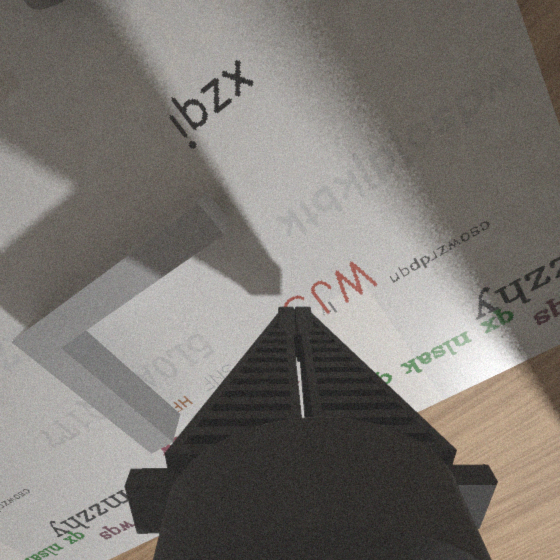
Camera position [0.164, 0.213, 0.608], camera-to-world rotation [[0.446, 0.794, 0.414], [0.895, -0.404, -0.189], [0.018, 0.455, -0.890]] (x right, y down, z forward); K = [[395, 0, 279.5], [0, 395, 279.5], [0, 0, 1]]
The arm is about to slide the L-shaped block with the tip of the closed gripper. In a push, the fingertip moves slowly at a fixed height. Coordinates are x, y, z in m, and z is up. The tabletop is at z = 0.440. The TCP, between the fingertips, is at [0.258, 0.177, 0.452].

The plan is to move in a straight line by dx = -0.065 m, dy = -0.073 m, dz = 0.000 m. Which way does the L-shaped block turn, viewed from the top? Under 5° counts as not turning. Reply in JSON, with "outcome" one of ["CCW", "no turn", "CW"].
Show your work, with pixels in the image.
The push goes from [294, 319] to [79, 273].
In the image, it goes mostly left.
The center of mass is at [117, 330].
The push's line passes above the center of mass.
Pushing left, above the center of mass, turns it counterclockwise.
Answer: {"outcome": "CCW"}

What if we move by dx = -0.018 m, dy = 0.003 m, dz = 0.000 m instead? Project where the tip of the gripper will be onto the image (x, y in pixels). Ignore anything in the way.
[281, 286]

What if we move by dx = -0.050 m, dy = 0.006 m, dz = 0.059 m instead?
[248, 292]
